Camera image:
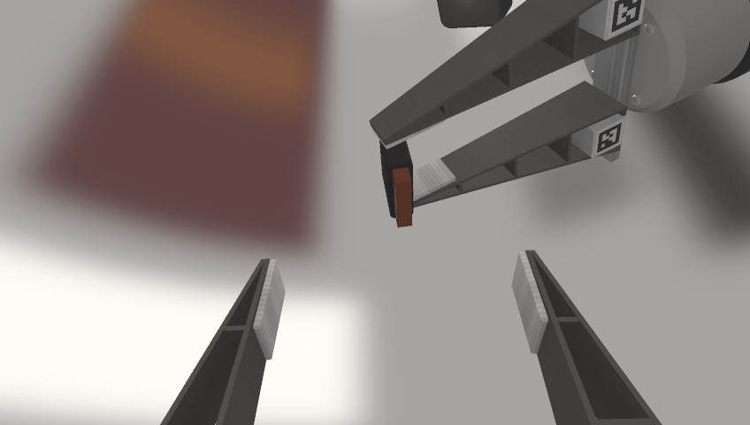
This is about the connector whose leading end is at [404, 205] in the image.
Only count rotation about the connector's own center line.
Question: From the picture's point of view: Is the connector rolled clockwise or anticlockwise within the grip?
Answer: Clockwise
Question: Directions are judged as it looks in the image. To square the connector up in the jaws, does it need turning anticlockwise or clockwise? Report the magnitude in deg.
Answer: 11° anticlockwise
